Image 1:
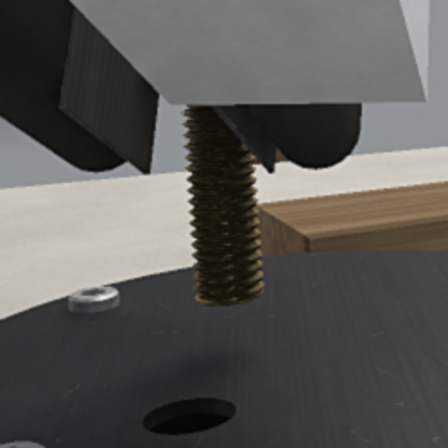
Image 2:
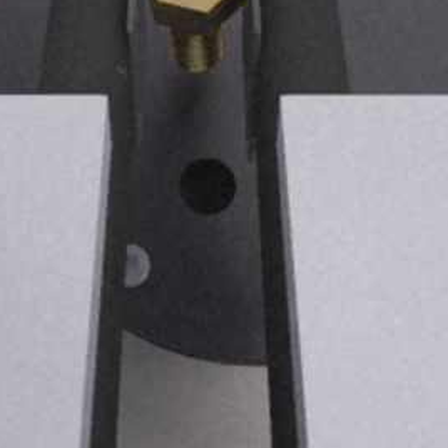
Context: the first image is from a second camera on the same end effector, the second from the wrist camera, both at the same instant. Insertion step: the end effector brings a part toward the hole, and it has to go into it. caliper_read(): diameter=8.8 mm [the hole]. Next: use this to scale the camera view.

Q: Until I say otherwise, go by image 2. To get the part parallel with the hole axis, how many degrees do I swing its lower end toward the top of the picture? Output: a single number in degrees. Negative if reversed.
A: 0
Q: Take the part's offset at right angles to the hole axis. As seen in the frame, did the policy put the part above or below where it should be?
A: Above
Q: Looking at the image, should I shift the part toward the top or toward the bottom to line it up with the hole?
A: Shift it toward the bottom of the image.
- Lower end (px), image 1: (230, 297)
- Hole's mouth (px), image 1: (190, 415)
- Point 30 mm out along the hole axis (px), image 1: (172, 114)
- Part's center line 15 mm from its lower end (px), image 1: (221, 171)
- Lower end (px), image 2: (197, 48)
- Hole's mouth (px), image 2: (207, 186)
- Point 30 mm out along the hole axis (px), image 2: (210, 141)
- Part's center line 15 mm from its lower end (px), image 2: (196, 14)
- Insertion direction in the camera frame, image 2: [0.00, 0.33, 0.94]
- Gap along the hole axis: 5.8 mm
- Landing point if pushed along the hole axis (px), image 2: (197, 59)
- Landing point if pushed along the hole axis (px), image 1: (232, 344)
